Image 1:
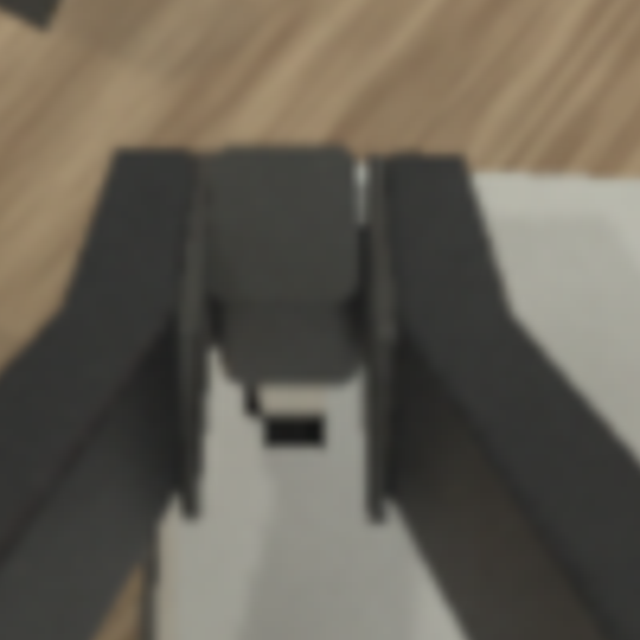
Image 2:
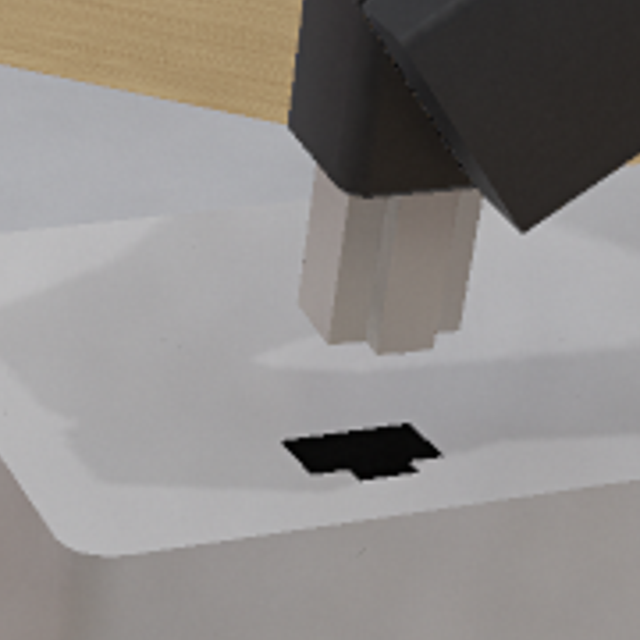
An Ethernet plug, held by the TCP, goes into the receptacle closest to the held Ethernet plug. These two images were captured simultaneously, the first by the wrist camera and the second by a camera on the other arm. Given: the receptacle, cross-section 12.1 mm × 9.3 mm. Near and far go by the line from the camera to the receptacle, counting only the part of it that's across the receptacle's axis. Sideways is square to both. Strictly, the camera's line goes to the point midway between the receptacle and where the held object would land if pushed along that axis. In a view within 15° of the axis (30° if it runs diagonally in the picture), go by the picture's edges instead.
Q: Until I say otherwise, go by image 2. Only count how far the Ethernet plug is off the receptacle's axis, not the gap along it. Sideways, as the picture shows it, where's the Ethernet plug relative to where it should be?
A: Too far right
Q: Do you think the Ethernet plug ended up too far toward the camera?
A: Yes
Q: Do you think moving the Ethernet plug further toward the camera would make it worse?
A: Yes
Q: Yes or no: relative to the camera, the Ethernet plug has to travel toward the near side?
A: No
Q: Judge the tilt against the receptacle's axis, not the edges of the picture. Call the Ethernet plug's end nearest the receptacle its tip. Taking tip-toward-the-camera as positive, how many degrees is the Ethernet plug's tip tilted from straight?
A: -8 degrees
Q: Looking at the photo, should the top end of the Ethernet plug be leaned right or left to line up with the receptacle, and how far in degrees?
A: Left, 5°
